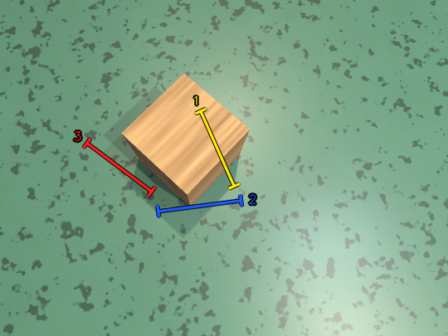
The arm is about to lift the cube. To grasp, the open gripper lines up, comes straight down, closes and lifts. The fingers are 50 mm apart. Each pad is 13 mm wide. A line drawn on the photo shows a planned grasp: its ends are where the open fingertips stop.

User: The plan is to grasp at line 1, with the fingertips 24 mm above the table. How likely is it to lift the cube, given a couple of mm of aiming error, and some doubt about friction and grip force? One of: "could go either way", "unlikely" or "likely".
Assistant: unlikely
